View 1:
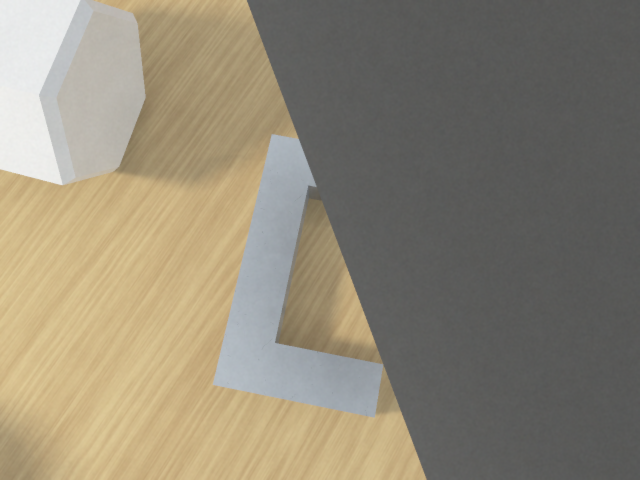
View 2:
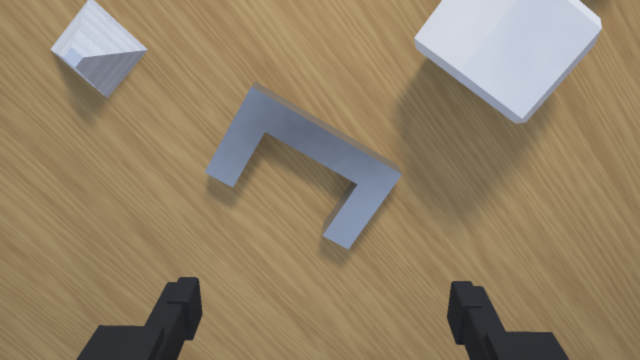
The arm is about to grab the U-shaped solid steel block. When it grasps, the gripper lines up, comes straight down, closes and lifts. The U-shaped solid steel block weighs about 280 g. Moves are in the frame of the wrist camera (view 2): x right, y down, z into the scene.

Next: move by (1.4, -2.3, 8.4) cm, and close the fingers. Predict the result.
It's held firmly, and lifts cleanly.

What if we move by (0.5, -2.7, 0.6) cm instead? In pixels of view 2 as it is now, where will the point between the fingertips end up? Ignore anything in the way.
(336, 225)

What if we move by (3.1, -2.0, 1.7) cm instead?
(400, 240)

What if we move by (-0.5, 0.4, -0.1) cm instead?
(310, 309)

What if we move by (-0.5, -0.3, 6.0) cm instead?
(314, 262)
